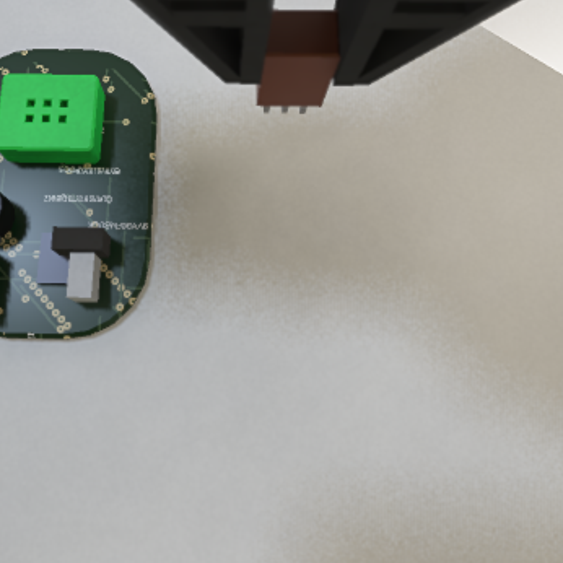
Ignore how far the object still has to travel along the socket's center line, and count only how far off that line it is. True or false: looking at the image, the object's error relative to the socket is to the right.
True
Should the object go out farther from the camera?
Yes
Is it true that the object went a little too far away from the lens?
No
